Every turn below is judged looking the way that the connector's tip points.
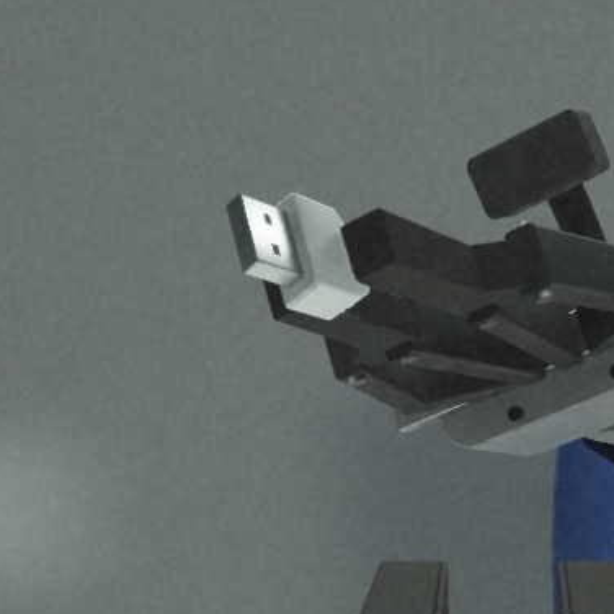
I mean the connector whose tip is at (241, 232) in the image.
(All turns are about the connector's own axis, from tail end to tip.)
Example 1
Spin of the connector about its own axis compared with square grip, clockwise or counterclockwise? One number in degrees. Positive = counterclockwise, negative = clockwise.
-5
